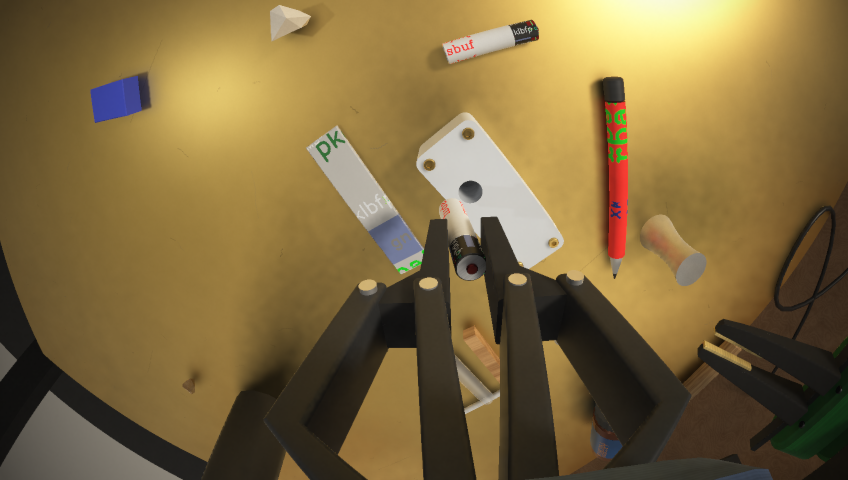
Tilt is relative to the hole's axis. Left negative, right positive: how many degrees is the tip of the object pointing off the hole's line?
-7°
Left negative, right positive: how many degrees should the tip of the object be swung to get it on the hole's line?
7°
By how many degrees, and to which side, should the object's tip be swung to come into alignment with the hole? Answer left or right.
7 degrees, right
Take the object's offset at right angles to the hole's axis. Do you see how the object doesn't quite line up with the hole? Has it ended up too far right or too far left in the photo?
It's ended up too far left.
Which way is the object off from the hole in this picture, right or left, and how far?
Left, 9.4 mm
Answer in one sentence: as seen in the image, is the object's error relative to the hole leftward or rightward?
Its error is leftward.
